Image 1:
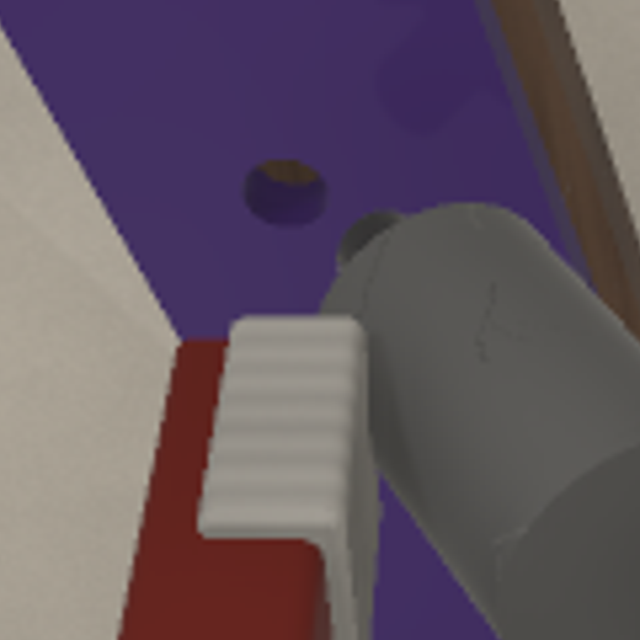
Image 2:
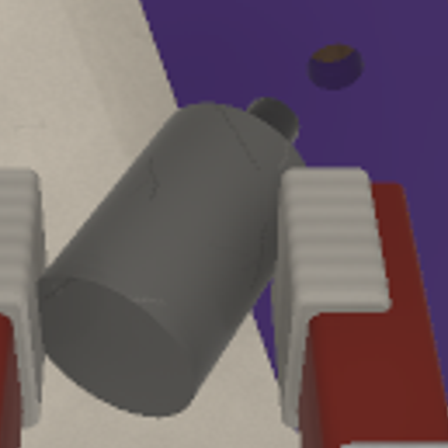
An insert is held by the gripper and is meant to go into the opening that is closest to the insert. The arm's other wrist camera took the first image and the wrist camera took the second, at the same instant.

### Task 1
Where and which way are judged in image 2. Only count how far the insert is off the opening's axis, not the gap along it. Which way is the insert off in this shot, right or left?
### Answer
It's off to the left.
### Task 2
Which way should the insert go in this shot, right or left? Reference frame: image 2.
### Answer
It should go right.
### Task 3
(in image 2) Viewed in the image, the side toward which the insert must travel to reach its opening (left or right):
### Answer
Right
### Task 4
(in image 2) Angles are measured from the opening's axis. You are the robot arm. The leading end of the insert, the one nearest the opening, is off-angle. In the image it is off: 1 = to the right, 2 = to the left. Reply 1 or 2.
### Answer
1
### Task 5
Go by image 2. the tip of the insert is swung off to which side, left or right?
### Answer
right
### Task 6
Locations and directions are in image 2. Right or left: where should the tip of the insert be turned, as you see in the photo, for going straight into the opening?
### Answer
left
